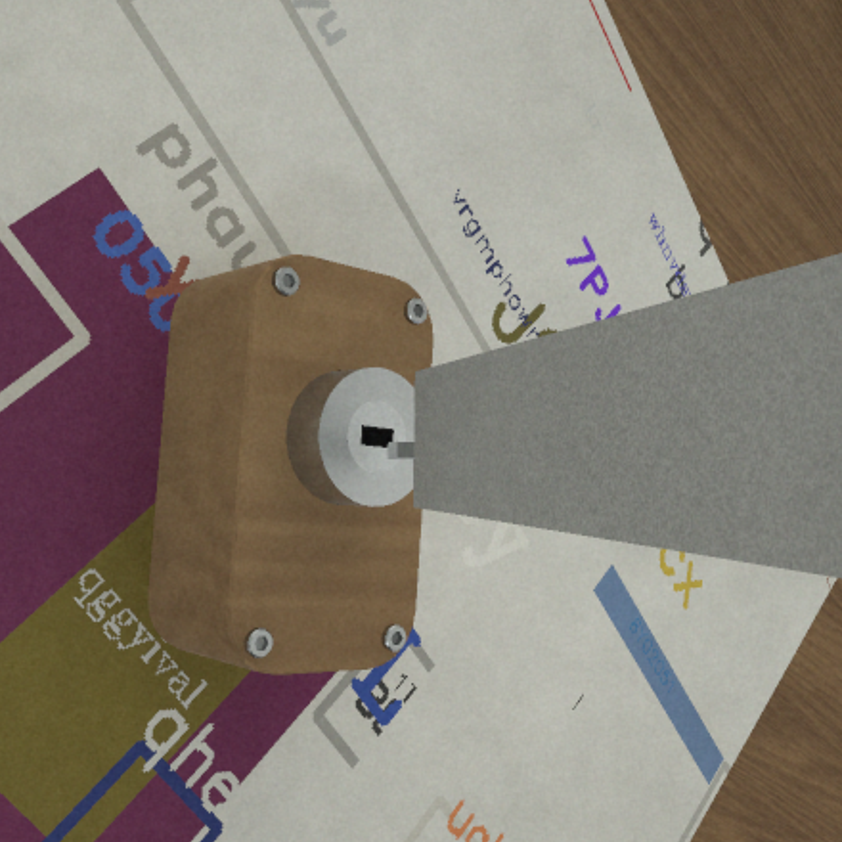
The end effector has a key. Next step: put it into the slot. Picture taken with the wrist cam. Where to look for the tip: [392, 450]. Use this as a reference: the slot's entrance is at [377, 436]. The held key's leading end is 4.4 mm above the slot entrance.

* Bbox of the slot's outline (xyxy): [360, 425, 393, 448]
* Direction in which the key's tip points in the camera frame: [-0.62, 0.01, 0.78]
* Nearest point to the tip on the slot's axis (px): [393, 436]
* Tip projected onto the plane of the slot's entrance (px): [376, 451]
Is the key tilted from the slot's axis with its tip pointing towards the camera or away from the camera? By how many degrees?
4 degrees away
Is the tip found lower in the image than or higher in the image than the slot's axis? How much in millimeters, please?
2.3 mm lower
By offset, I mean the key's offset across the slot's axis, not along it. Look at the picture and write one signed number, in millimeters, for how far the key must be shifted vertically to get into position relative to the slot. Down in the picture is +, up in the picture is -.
-2.3 mm
